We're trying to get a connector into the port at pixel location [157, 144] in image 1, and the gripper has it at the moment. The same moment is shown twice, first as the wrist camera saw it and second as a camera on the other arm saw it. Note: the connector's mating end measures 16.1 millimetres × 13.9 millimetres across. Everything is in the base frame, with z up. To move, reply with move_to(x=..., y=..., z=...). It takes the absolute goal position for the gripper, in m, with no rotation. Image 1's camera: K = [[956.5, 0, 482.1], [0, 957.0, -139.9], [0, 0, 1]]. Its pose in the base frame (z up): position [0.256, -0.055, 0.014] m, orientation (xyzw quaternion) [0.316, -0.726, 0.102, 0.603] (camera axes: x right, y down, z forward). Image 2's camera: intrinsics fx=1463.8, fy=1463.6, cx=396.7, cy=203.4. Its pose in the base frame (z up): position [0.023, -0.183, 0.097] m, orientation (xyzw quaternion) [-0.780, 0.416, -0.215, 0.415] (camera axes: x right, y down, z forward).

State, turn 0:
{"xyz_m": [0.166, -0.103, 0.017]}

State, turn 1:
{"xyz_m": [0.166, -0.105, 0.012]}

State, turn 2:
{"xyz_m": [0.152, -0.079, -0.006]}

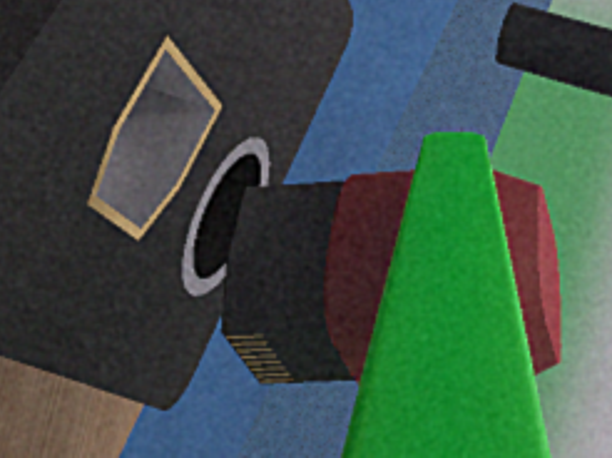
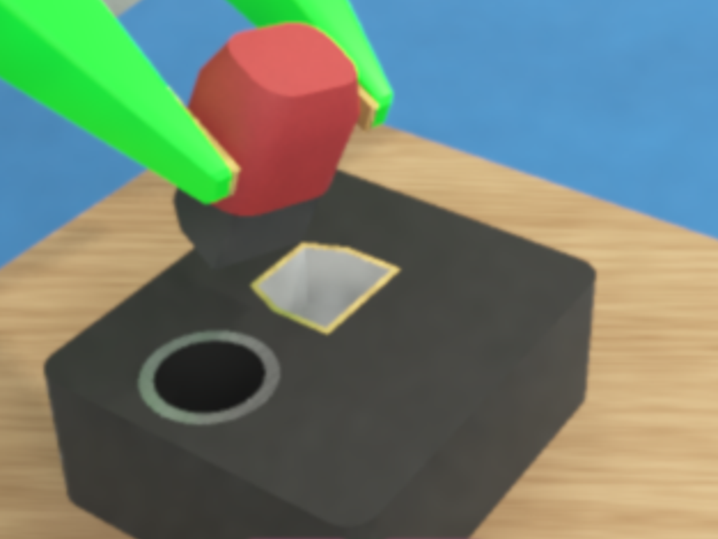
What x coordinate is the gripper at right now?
0.152 m
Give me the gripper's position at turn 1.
[0.166, -0.105, 0.012]
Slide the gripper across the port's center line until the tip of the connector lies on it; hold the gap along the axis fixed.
move_to(x=0.162, y=-0.087, z=-0.006)
